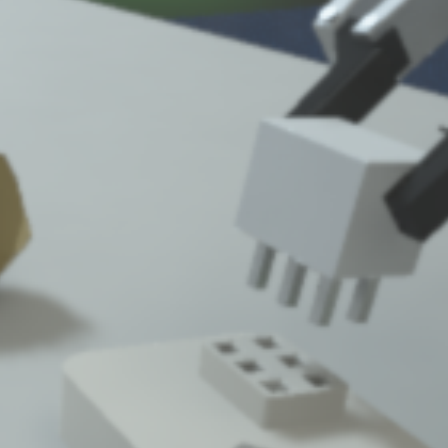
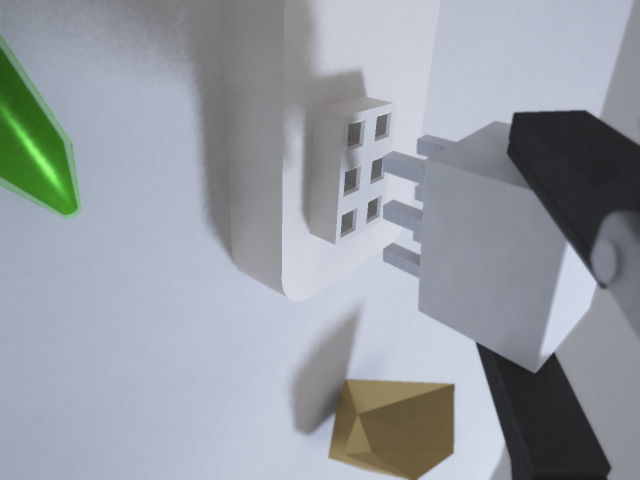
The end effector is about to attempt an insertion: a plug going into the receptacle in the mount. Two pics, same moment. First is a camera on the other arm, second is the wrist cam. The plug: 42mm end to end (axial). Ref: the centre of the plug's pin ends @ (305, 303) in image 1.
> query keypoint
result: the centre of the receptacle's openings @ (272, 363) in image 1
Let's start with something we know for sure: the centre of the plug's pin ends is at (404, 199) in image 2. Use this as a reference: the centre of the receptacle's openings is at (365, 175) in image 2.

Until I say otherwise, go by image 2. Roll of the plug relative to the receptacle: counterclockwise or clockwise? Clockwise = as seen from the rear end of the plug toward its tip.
counterclockwise
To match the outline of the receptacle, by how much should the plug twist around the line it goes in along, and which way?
Clockwise, 8°.
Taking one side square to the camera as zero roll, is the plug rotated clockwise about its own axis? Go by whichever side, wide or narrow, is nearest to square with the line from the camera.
no
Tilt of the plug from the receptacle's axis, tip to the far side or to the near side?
far side
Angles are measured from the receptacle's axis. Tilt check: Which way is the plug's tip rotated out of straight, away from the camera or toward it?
The tip is rotated 6° away from the camera.
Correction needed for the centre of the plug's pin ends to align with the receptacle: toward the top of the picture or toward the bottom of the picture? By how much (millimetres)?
2.8 mm up
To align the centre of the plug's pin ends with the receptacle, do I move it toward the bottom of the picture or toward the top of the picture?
up
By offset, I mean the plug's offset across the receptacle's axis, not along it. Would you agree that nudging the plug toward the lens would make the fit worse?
Yes
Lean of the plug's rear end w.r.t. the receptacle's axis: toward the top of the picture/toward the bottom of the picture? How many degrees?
1° down
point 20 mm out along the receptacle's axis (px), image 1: (284, 289)
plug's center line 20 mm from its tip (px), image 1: (327, 226)
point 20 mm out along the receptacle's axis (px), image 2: (433, 196)
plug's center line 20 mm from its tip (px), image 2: (479, 227)
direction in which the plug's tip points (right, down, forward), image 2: [-0.69, -0.35, 0.63]
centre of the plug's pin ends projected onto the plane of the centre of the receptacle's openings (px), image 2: (351, 181)
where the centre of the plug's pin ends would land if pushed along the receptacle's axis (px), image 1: (295, 360)
